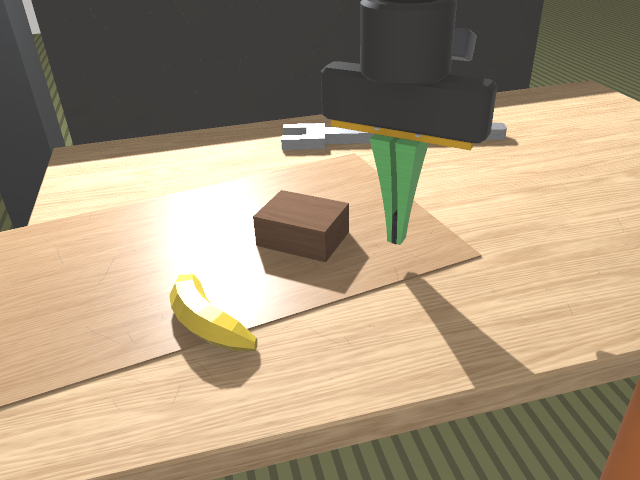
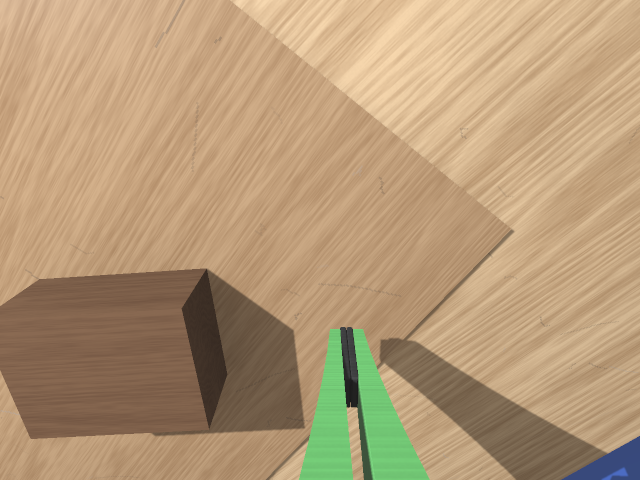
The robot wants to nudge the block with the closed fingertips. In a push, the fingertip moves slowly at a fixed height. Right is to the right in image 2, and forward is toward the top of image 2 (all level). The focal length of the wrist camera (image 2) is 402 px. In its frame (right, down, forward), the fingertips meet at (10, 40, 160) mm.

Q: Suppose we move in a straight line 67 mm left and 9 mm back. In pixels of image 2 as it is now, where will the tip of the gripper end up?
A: (182, 358)

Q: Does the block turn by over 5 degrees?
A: No

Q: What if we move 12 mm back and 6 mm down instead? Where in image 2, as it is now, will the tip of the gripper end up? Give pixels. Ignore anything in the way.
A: (344, 355)
